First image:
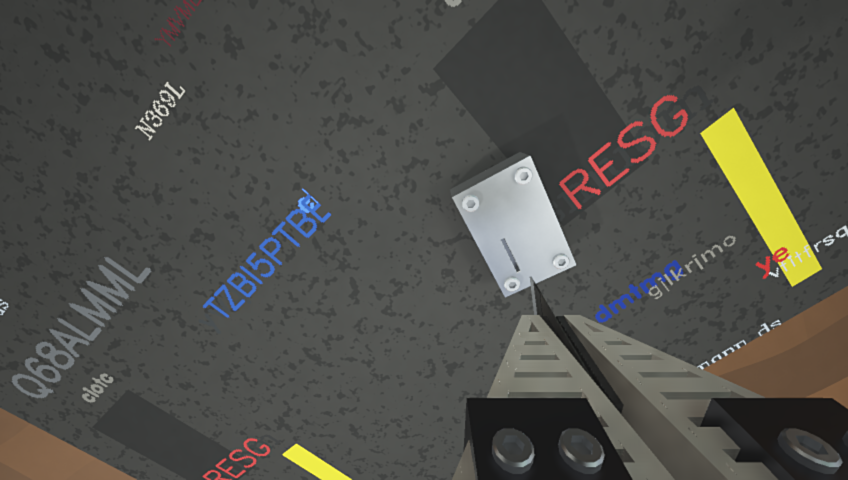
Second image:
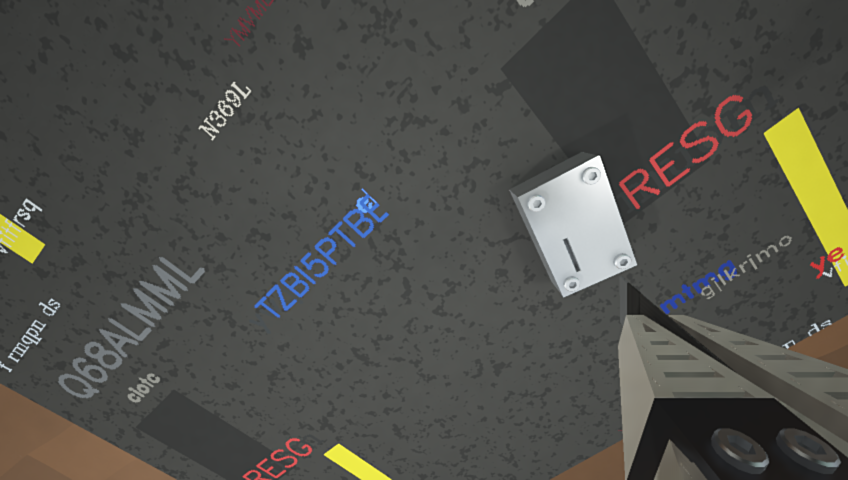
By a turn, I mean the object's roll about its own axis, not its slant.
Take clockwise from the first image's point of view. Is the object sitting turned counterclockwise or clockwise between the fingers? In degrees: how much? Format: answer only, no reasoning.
counterclockwise, 12 degrees

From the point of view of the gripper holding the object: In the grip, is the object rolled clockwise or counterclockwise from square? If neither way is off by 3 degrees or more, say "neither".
counterclockwise

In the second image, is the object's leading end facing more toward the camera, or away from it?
away

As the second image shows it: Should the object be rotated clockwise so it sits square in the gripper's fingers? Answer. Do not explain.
yes
